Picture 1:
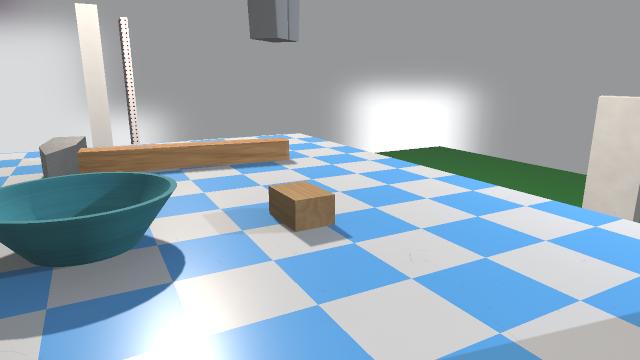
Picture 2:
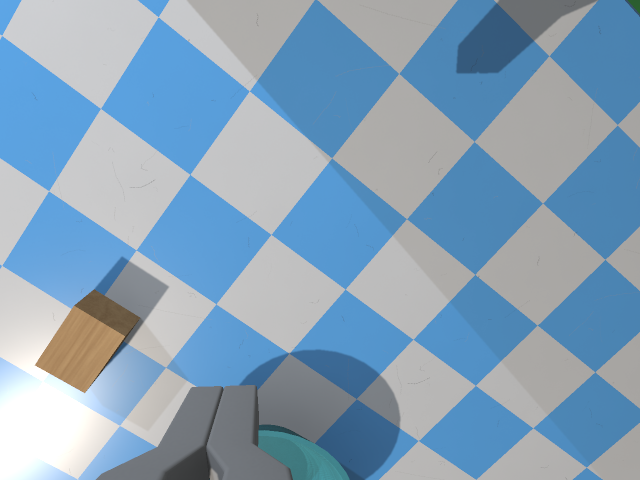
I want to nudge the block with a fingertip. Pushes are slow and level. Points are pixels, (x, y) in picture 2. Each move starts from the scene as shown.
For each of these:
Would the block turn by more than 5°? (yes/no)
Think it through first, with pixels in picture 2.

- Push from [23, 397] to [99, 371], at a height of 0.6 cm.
Center of mass: [89, 340]
Looking along the push, its line passes 2.0 cm right of the center of mass.
Pushing on the right turns it counterclockwise.
Answer: yes

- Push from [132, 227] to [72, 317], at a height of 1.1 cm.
Center of mass: [89, 340]
Looking along the push, its line passes 1.3 cm right of the center of mass.
Pushing on the right turns it counterclockwise.
Answer: yes

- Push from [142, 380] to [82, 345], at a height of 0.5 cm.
Center of mass: [89, 340]
Looking along the push, its line passes 0.9 cm left of the center of mass.
Pushing on the left turns it clockwise.
Answer: yes

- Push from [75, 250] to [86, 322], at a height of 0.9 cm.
Center of mass: [89, 340]
The line of the push goes through the center of mass.
That leaves almost no lever to turn it.
Answer: no
